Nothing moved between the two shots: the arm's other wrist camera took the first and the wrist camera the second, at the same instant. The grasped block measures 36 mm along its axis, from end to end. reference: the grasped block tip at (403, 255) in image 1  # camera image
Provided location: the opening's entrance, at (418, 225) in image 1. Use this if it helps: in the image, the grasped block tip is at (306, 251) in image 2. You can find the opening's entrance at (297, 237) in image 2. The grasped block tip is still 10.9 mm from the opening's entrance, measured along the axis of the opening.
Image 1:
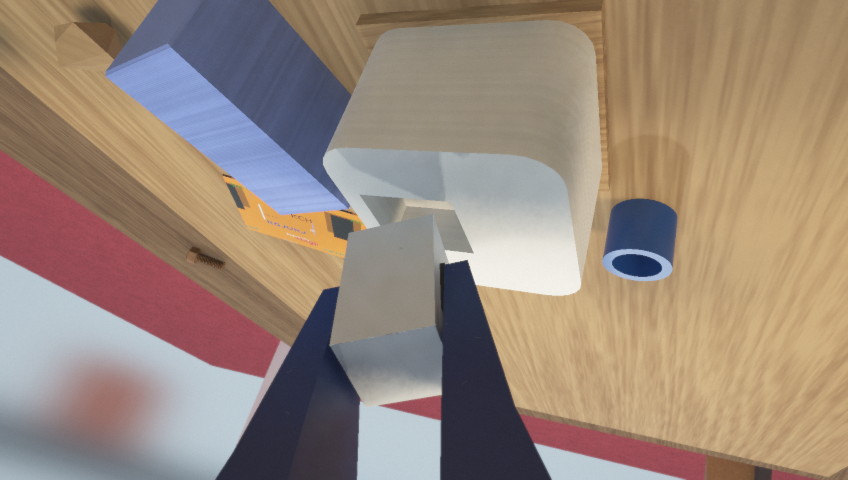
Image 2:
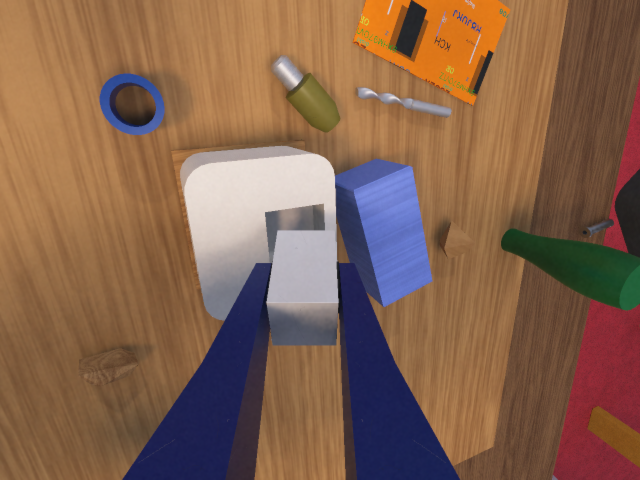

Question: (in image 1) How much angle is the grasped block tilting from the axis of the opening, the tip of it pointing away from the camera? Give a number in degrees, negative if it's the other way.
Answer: 27

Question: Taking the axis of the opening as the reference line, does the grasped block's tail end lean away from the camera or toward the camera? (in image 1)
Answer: Toward

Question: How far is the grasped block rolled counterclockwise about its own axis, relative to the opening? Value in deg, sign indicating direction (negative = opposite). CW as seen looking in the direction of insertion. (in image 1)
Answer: 1

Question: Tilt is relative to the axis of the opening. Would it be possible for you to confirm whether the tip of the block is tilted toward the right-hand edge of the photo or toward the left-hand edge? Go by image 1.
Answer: It is tilted toward the left-hand edge.

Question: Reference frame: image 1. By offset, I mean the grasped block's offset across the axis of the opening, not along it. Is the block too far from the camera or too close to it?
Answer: Too close to the camera, by 2 mm.
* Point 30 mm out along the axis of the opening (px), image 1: (383, 329)
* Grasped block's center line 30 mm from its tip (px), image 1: (398, 347)
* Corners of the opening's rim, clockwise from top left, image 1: (359, 194), (450, 201), (474, 253), (392, 243)
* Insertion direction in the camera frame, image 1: [0.28, -0.85, 0.43]
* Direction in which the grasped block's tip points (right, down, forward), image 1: [0.00, -0.63, 0.78]
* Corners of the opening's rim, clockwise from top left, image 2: (264, 212), (323, 203), (326, 259), (270, 270)
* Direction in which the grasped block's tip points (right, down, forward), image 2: [0.00, -0.63, 0.78]
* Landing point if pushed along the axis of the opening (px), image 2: (297, 243)
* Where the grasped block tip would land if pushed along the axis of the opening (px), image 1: (415, 219)

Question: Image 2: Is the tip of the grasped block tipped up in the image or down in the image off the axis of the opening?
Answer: Up

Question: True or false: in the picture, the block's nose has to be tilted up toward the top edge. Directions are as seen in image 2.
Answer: False
